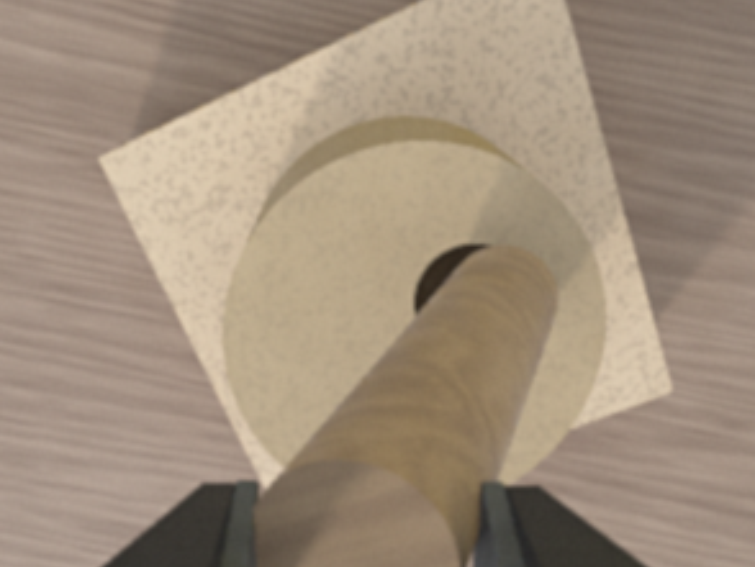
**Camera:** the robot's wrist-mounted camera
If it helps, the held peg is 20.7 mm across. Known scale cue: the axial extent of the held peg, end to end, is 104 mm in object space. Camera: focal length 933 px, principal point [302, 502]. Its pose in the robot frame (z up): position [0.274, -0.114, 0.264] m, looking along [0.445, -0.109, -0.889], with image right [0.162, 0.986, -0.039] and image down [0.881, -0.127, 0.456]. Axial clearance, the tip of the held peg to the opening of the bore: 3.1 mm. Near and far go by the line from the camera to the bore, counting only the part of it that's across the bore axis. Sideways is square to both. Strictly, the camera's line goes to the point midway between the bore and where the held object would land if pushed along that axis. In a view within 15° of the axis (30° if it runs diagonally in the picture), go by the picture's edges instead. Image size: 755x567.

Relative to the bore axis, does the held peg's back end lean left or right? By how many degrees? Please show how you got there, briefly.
Tip at [501, 301]
50 mm back along its center line: [453, 384]
If it were straight, that would be at [555, 395]
The difference has a component of 85.3 px left
At about 7.29 px/mm, that's 85.3 / 7.29 = 11.7 mm
Its back end leans asin(11.7 / 50) = 14° that way, so its tip points right
Answer: Left, 14 degrees

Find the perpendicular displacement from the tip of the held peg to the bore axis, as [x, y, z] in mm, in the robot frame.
[-0.2, -5.5, 0.0]

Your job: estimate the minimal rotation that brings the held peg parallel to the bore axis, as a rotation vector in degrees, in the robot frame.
[-16, 4, 0]

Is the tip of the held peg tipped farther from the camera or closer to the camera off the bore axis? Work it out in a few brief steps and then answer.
Tip at [501, 301]
50 mm back along its center line: [453, 384]
If it were straight, that would be at [555, 395]
The difference has a component of 51.5 px closer to the camera
At about 6.55 px/mm, that's 51.5 / 6.55 = 7.9 mm
Its back end leans asin(7.9 / 50) = 9° that way, so its tip points farther from the camera
Answer: Farther

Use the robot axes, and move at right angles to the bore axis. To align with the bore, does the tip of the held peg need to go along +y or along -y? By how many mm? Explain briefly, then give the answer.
Move right ≈ -5.1 mm, along [-0.37, 0.93, 0.00]
Move farther from the camera ≈ -2.2 mm, along [0.93, 0.37, 0.00]
y: -5.1 × 0.93 + -2.2 × 0.37 = -5.6 mm
Answer: -y, 5.6 mm
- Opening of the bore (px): [470, 300]
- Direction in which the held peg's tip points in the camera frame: [0.32, -0.42, 0.85]
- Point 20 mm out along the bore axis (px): [484, 330]
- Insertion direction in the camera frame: [0.04, -0.46, 0.89]
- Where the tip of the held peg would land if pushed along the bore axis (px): [499, 297]
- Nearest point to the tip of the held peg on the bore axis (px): [472, 304]
